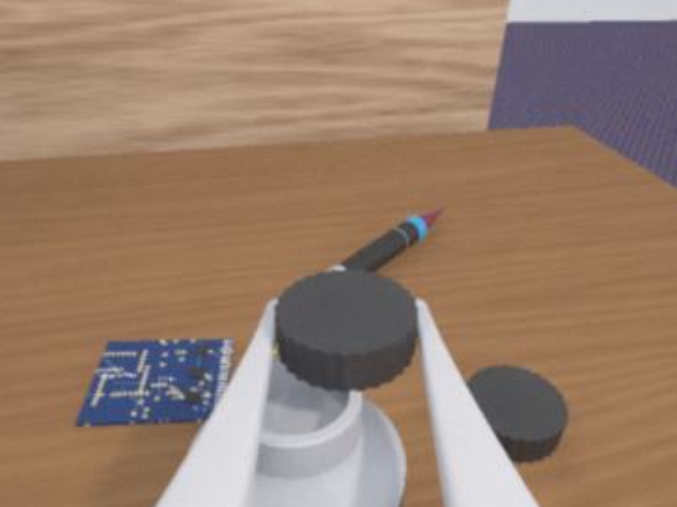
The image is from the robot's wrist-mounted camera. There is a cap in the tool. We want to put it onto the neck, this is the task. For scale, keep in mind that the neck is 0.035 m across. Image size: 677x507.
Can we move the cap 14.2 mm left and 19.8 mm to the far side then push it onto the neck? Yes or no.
No. That move goes the wrong way. Tilt the cap's rear end 3° to the far side, pivoting on its leading end. Shift the cap 14.2 mm left and 19.8 mm to the near side. Then guide it straight on.
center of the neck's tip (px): [294, 393]
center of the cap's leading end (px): [346, 343]
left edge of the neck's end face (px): [228, 394]
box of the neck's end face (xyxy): [228, 353, 358, 442]
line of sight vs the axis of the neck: 48°
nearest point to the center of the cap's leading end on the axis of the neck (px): [294, 390]
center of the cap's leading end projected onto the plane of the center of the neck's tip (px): [346, 346]
